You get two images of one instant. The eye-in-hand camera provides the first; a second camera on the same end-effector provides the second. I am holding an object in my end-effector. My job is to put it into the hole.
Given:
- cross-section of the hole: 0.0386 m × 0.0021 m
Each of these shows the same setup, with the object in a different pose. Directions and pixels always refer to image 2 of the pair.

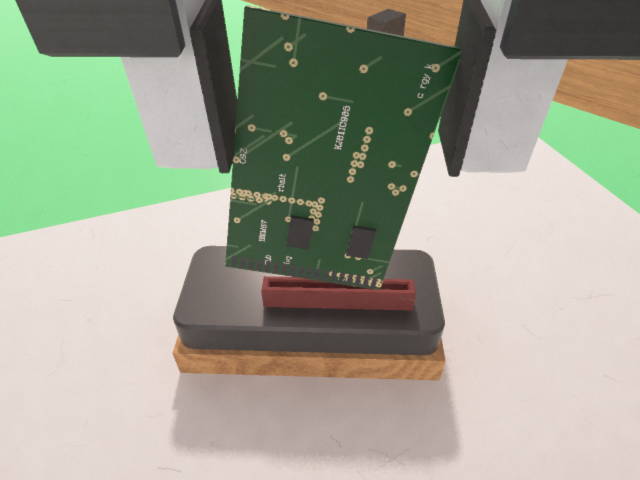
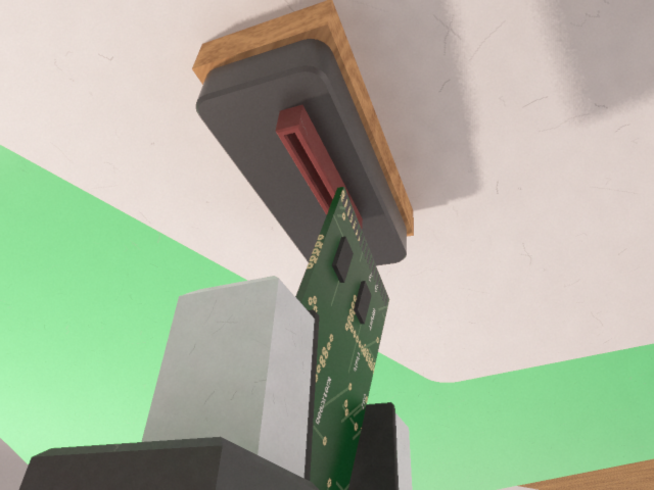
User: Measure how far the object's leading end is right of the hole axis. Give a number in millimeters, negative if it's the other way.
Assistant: 11.6
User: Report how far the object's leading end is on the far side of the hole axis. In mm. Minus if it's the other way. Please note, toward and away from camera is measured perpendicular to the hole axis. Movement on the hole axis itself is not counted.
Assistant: 4.4
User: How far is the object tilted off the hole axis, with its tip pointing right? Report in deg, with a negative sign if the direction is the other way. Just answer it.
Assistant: 10
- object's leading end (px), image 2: (366, 248)
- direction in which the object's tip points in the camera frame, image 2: [0.26, -0.71, 0.66]

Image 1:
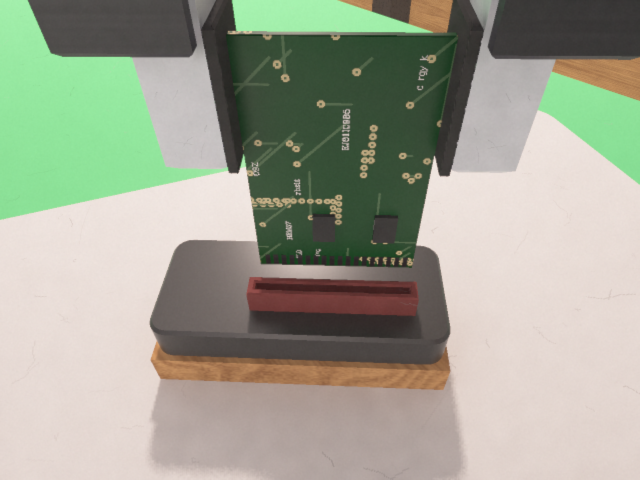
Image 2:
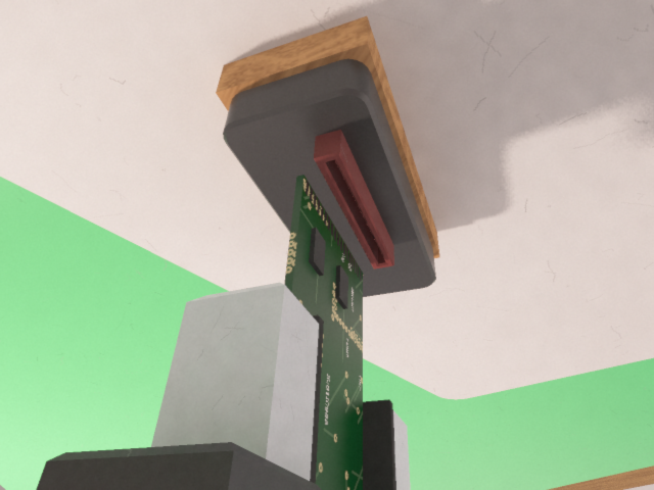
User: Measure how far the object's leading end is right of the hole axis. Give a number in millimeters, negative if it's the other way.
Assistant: -5.8
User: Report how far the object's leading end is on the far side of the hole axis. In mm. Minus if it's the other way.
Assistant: 1.4
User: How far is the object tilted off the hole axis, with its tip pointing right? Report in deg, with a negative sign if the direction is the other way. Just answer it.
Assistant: 0
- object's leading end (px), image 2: (334, 229)
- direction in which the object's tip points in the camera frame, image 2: [0.05, -0.80, 0.59]

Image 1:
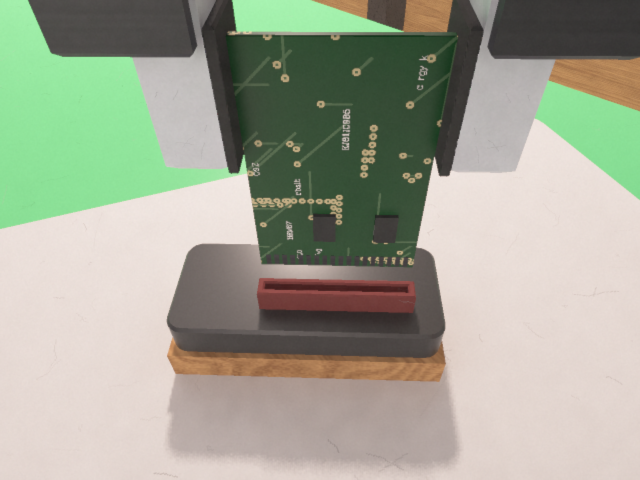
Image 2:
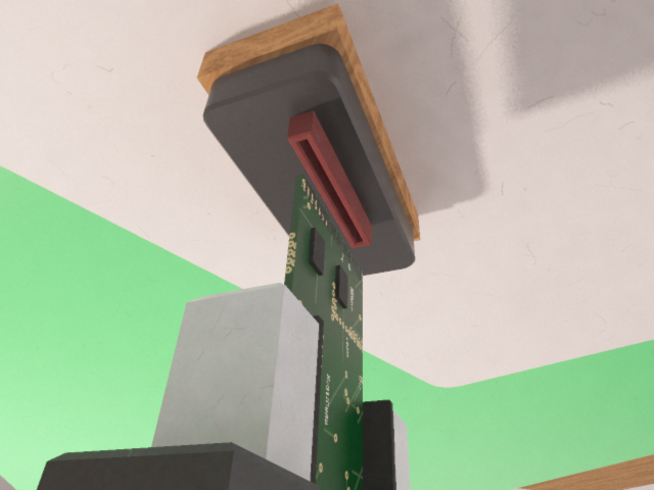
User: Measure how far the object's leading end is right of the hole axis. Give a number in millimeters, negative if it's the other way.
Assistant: 0.0
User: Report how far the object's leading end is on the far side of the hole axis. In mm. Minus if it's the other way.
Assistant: 0.0
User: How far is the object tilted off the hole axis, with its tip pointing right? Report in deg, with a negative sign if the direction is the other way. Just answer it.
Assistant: 0
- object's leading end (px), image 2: (333, 229)
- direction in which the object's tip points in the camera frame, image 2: [0.04, -0.81, 0.59]

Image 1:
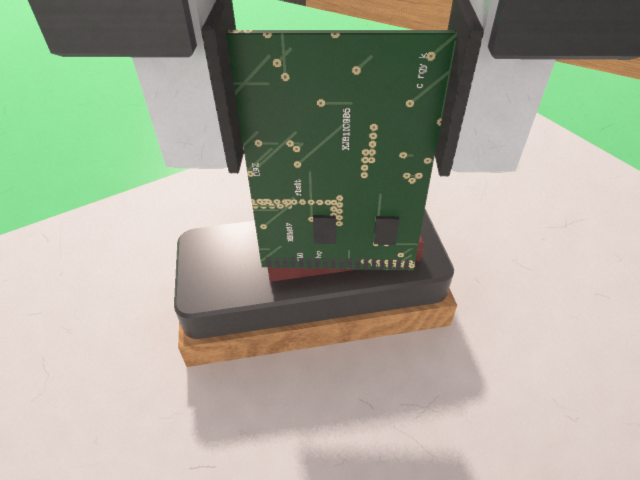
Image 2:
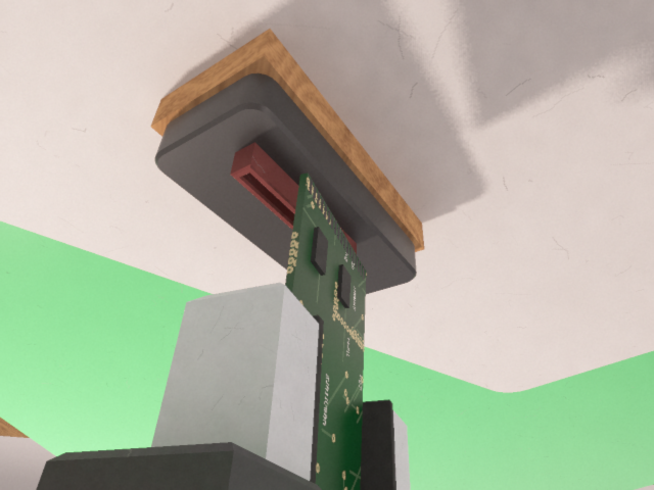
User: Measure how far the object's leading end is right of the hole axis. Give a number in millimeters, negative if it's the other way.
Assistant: 8.7
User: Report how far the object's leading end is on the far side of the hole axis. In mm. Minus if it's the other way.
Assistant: -1.8
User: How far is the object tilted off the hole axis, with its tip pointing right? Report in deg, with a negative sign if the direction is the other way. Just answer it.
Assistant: 2
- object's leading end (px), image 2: (337, 228)
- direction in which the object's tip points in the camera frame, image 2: [0.07, -0.81, 0.58]

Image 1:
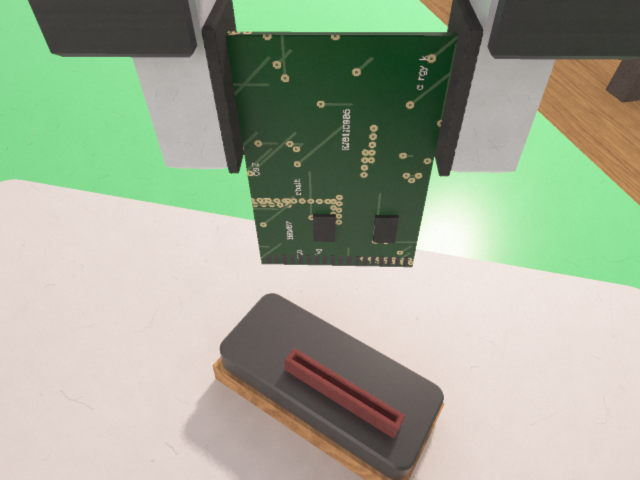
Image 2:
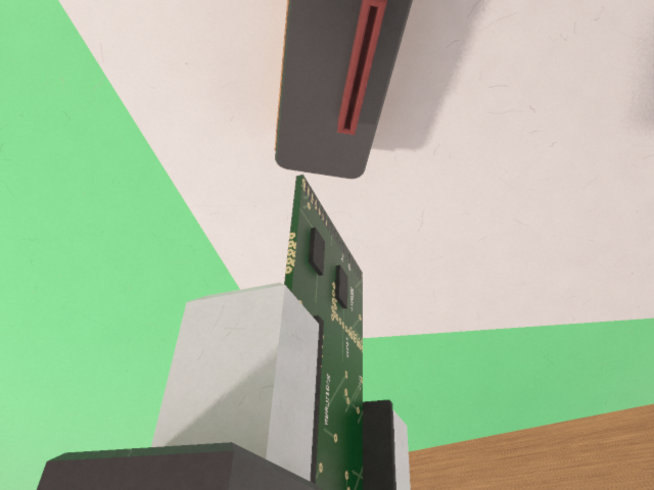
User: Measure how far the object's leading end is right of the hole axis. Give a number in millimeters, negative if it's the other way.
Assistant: -5.1
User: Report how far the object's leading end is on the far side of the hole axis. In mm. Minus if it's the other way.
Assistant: 9.1
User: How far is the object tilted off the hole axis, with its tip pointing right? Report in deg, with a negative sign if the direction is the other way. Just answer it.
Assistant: -1
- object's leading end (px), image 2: (333, 229)
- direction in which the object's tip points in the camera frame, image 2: [0.04, -0.81, 0.59]

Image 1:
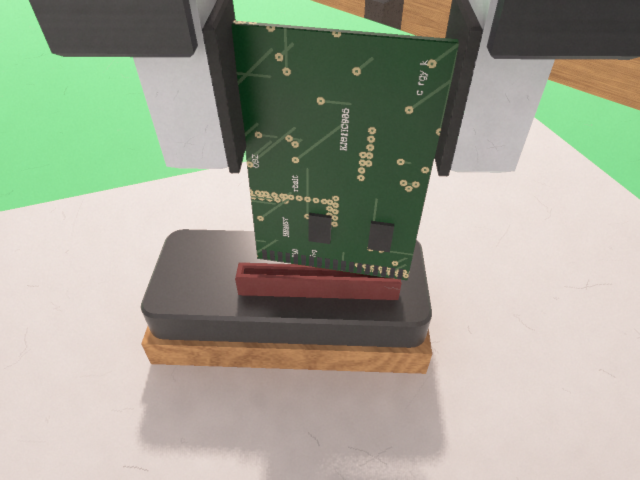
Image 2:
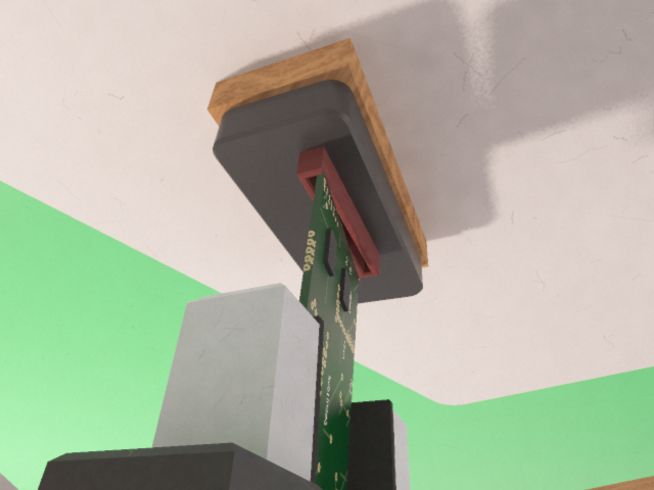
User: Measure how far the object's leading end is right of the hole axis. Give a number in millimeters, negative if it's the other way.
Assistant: -0.6
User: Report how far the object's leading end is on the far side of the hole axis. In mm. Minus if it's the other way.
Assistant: -3.4
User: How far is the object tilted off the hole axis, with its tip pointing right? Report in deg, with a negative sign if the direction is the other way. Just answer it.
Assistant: 1
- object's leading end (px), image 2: (340, 231)
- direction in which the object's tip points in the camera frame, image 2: [0.09, -0.80, 0.60]
